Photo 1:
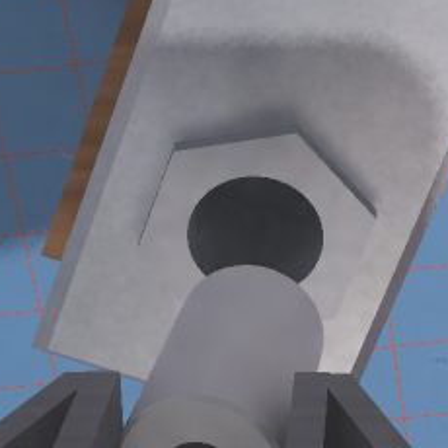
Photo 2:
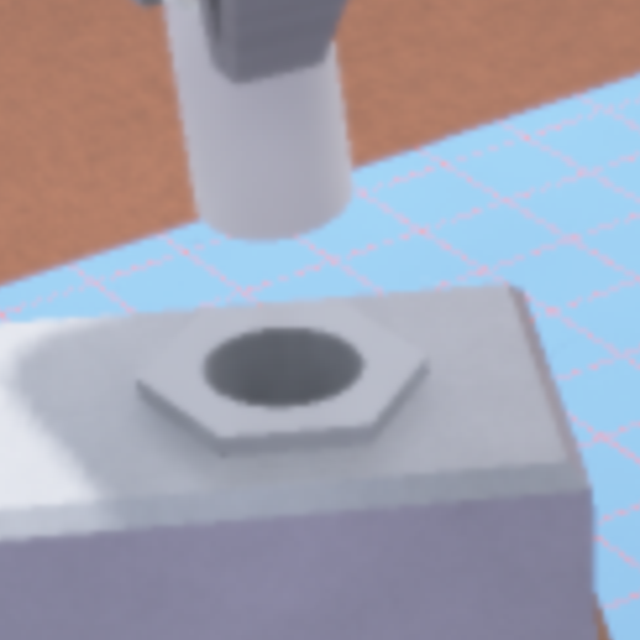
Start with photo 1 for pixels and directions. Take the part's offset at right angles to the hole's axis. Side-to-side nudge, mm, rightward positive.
-1 mm
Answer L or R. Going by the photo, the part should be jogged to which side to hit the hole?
L
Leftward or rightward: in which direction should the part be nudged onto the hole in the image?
Leftward
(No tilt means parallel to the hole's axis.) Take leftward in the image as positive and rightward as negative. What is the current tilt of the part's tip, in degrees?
-6°
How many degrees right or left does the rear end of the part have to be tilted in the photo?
6° right.
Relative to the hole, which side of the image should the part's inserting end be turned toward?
Left
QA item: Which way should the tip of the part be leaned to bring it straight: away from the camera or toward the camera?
The tip should be leaned 7° toward the camera.
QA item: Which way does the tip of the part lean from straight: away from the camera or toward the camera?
The tip leans 7° away from the camera.
